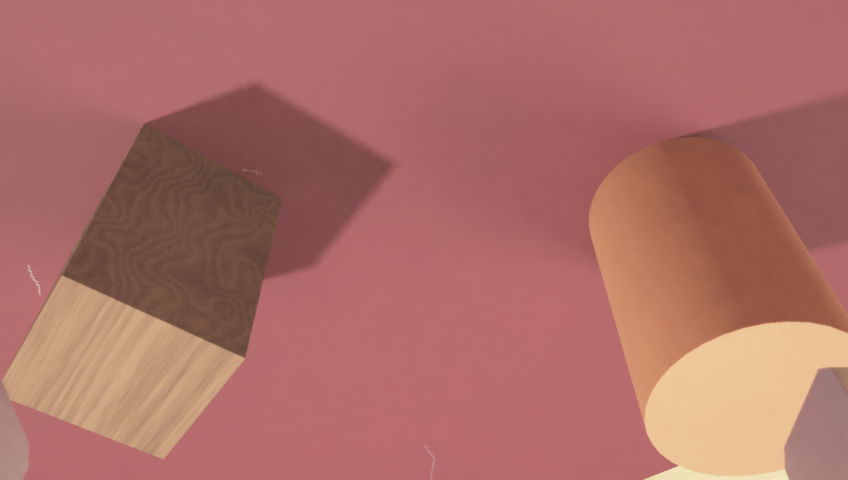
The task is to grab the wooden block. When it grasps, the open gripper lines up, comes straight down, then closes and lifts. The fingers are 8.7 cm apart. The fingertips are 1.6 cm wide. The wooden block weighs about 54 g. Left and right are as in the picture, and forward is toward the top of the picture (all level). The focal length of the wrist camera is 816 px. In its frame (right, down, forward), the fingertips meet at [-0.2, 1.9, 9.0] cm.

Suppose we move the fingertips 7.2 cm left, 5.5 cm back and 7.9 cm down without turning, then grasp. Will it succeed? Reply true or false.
true

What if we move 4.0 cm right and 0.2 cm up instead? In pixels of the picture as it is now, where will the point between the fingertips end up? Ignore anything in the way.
[778, 417]
